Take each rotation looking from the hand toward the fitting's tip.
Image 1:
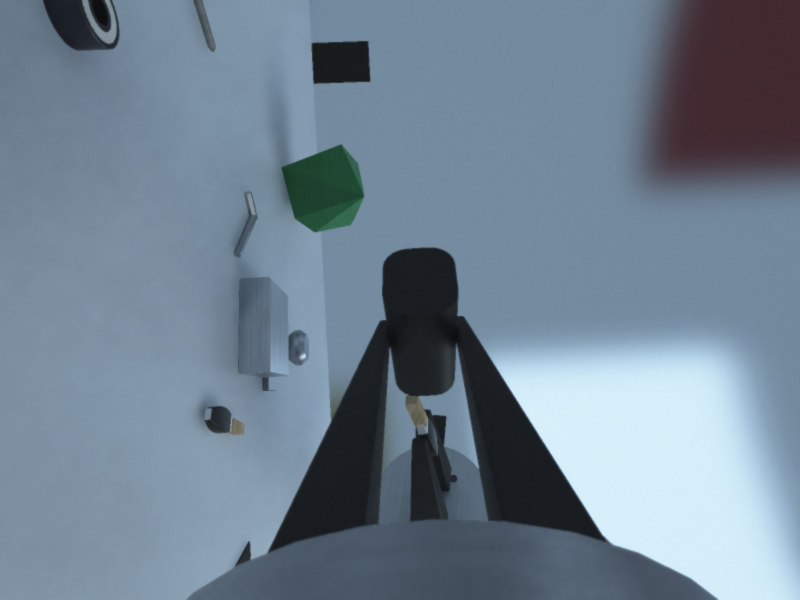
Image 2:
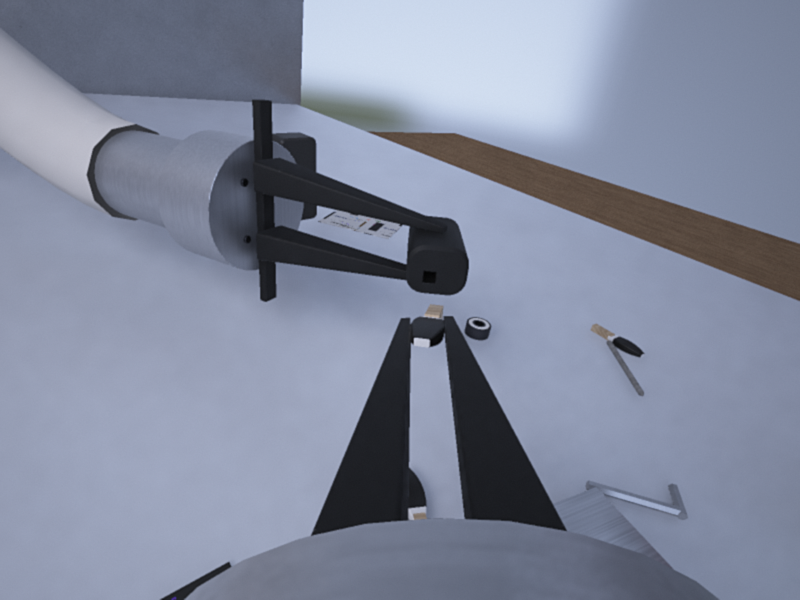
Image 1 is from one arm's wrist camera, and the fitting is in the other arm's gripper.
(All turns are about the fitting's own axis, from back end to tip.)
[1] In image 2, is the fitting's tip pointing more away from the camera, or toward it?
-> Away

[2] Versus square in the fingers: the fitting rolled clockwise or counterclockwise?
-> Clockwise
